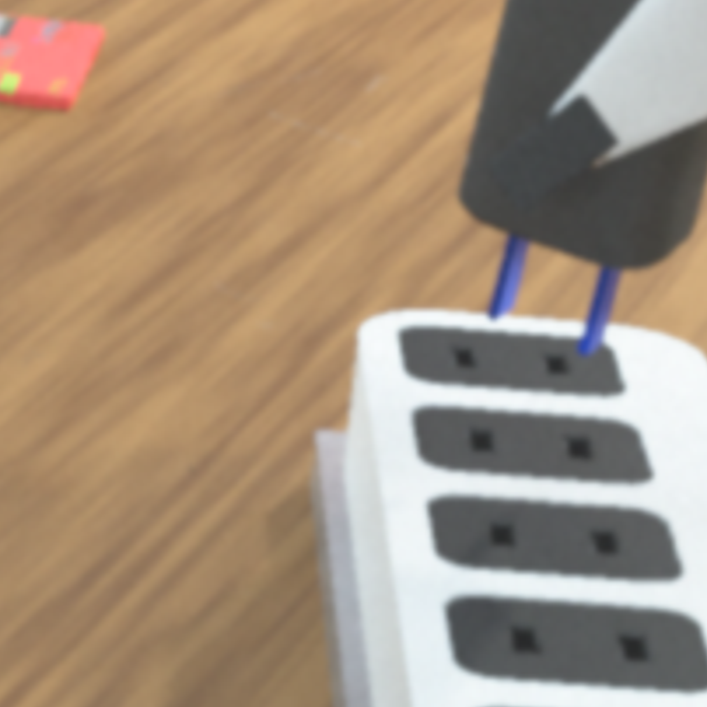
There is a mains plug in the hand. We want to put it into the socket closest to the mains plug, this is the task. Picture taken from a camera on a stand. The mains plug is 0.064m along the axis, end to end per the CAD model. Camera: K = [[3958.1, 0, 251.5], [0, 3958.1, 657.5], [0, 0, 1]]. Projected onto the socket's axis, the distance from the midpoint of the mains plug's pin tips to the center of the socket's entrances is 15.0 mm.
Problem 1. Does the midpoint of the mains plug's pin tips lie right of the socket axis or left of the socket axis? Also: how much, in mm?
0 mm
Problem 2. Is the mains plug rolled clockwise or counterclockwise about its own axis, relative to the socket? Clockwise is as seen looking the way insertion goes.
clockwise
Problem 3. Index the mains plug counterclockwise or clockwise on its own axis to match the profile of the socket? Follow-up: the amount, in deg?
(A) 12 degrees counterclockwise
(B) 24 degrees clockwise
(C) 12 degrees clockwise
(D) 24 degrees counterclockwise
D
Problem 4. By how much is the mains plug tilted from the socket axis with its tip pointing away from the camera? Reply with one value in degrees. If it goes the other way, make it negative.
3
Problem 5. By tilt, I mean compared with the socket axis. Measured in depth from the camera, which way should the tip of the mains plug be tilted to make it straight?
Toward the camera
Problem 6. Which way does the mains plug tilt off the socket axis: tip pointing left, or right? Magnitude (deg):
7 degrees left
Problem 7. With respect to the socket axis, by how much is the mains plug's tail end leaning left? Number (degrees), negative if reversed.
-7
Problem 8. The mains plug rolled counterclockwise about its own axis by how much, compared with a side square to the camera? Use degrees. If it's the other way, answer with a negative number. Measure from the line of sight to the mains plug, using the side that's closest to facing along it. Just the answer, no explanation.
-14
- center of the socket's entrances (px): [530, 443]
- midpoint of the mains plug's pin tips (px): [544, 331]
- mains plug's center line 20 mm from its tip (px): [582, 188]
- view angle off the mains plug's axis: 68 degrees
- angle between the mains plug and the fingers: 36 degrees
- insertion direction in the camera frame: [-0.09, 0.91, 0.41]
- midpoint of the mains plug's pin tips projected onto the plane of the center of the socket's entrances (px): [529, 441]
